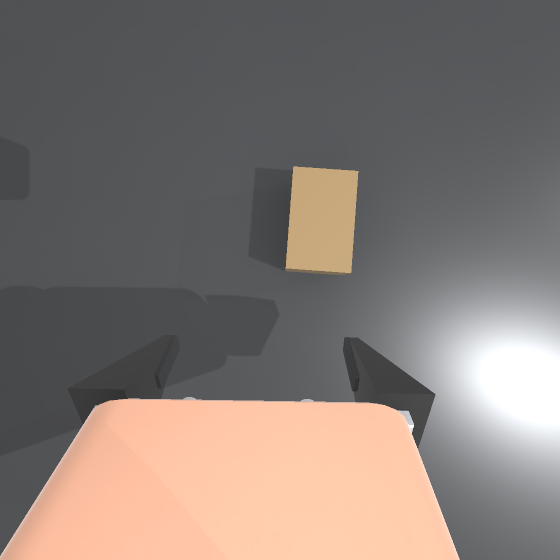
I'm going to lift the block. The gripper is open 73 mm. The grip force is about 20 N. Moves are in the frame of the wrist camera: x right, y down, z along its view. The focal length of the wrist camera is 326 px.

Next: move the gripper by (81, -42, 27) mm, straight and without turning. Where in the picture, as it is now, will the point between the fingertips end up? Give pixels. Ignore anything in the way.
(417, 253)

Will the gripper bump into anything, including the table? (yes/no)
yes

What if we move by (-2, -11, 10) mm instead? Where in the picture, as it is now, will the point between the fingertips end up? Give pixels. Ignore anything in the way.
(258, 314)

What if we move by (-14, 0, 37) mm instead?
(239, 329)

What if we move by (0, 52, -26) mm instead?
(257, 499)

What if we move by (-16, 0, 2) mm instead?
(225, 341)

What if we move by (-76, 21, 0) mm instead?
(90, 390)

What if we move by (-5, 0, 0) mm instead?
(249, 342)

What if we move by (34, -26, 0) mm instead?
(337, 282)

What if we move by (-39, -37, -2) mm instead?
(172, 259)
